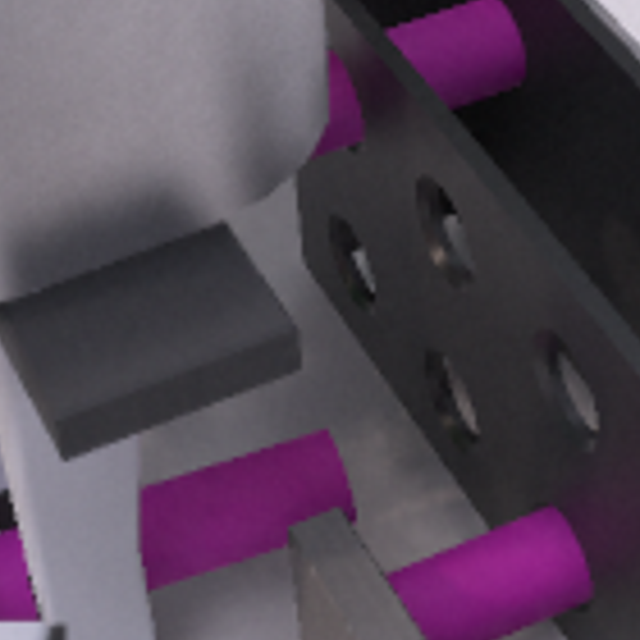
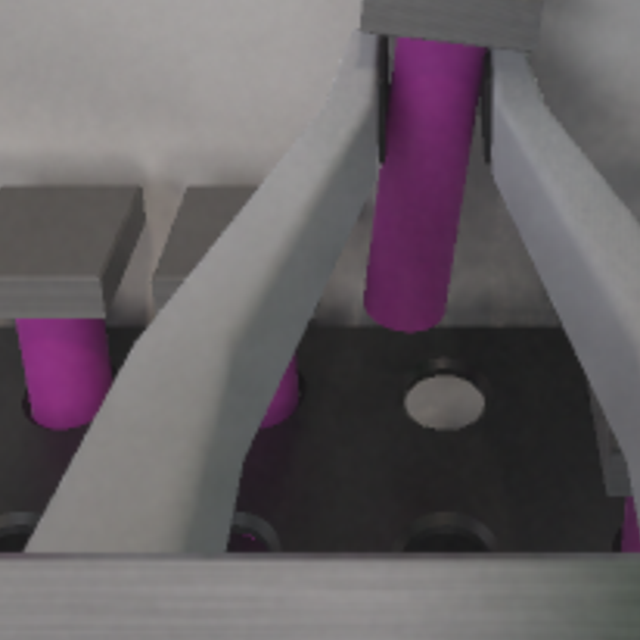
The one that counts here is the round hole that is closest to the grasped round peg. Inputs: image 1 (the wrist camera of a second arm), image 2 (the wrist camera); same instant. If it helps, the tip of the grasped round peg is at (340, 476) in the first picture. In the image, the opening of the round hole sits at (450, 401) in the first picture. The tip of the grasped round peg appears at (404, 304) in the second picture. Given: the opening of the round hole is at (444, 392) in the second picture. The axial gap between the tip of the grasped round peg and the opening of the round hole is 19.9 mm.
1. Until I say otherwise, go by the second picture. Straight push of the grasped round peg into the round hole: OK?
Not yet. Swing the grasped round peg's back end 7 degrees left and 3 degrees to the near side, pivoting on its tip. Move the grasped round peg 6.6 mm right and 1.7 mm to the far side. Then guide it straight in.
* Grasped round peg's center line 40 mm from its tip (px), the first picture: (54, 568)
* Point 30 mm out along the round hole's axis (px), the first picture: (252, 480)
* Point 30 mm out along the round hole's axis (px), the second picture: (445, 244)
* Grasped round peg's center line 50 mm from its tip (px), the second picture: (445, 16)
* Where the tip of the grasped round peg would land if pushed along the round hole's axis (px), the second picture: (405, 400)
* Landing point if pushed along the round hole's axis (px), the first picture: (472, 423)
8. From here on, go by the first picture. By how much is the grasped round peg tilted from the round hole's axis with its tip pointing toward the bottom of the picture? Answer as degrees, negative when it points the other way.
4
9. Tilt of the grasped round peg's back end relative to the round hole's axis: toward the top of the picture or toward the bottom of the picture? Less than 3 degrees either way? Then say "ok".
Up
